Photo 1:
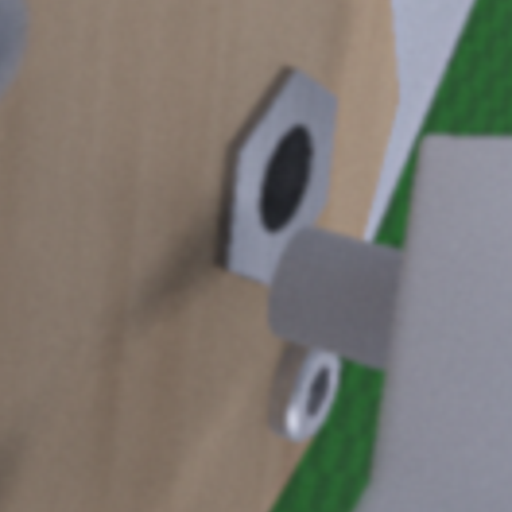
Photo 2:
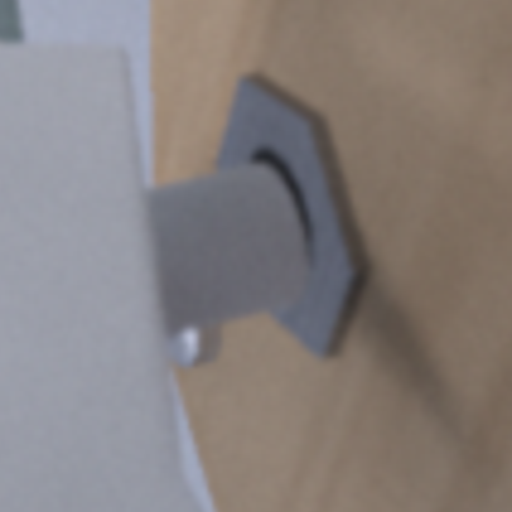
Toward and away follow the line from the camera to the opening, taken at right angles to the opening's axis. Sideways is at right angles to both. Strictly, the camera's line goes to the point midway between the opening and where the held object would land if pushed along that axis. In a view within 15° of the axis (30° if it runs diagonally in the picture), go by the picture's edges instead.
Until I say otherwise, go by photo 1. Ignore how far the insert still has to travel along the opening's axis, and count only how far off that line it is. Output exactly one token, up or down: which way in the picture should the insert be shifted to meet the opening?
up

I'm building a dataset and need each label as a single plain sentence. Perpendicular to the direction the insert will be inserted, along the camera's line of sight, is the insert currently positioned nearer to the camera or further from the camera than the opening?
It is positioned nearer to the camera.

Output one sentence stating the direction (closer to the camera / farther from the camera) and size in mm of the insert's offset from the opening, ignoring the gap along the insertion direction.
The insert is 1.4 mm closer to the camera.
